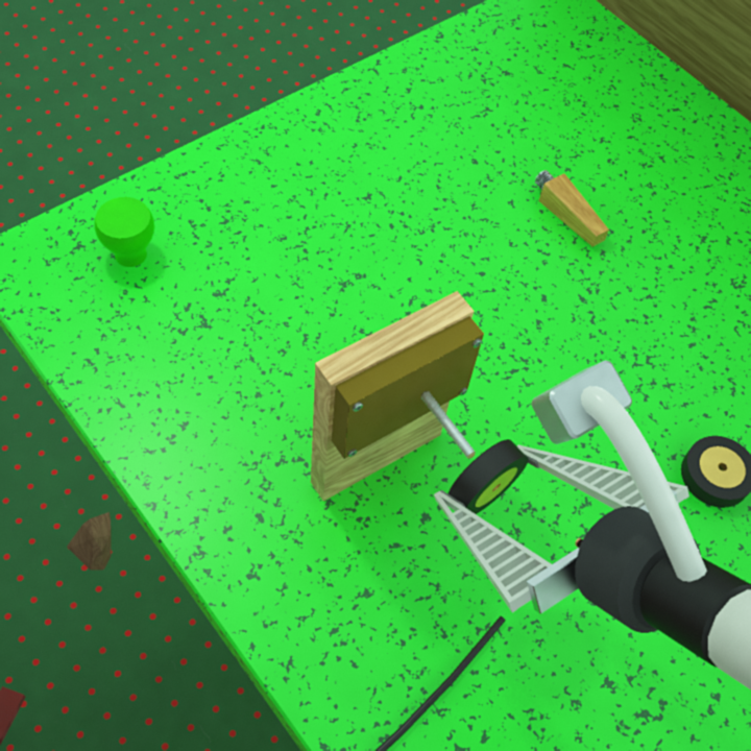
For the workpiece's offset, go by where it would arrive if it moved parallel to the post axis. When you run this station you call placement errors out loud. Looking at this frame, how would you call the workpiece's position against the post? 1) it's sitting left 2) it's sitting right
1
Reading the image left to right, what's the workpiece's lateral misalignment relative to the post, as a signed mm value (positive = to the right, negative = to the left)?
-1 mm
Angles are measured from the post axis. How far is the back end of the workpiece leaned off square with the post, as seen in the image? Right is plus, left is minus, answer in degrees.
5.6°
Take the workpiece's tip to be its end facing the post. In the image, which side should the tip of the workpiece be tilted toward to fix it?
Right
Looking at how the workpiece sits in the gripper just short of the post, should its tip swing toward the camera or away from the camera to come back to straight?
Its tip should swing 2.5° away from the camera.
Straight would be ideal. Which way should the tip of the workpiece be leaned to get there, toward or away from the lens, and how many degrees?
Away from the lens, 2.5°
